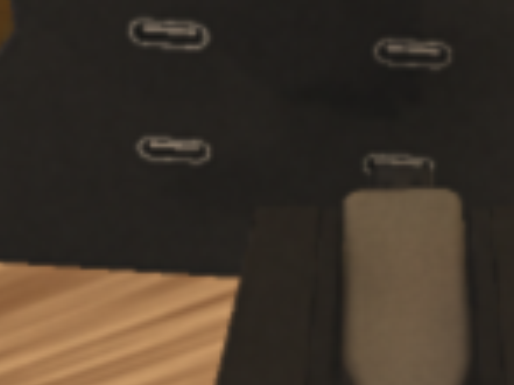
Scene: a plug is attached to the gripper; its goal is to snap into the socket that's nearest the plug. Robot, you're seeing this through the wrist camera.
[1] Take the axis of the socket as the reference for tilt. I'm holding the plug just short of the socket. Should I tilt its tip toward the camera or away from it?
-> Away from the camera.
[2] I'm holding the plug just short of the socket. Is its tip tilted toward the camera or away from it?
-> Toward the camera.
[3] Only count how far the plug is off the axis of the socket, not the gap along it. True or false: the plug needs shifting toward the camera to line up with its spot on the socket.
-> False
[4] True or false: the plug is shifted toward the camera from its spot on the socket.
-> True
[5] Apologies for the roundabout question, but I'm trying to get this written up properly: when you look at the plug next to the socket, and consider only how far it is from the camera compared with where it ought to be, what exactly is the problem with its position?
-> It's too close to the camera
